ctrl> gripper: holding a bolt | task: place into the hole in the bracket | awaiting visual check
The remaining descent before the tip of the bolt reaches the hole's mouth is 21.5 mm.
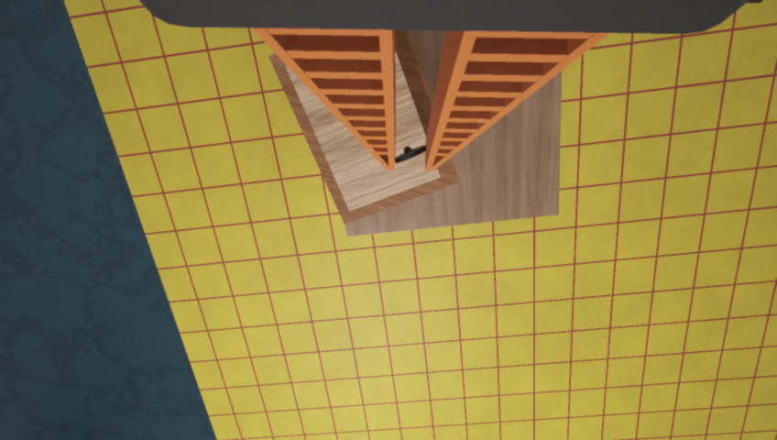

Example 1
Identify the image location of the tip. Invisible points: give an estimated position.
(409, 150)
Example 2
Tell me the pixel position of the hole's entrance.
(407, 150)
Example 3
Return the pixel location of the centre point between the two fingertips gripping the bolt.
(410, 155)
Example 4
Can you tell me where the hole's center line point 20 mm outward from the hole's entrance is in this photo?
(408, 155)
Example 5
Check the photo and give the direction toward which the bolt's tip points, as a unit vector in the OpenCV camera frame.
[0.03, -0.26, 0.97]
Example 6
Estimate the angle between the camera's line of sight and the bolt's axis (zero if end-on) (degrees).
5 degrees
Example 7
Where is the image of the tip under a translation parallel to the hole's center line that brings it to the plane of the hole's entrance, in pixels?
(408, 146)
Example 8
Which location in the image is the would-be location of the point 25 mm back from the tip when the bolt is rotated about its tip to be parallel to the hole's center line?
(410, 157)
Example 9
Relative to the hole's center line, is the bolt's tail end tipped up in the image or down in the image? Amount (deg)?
Up, 3 degrees
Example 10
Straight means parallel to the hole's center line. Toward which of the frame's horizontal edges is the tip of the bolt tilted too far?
Toward the bottom edge
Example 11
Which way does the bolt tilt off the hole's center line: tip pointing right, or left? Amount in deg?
0 degrees
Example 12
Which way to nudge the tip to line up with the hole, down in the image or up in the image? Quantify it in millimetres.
Down, 2.5 mm
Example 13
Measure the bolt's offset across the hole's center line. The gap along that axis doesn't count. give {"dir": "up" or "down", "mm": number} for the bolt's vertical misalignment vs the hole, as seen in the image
{"dir": "up", "mm": 2.5}
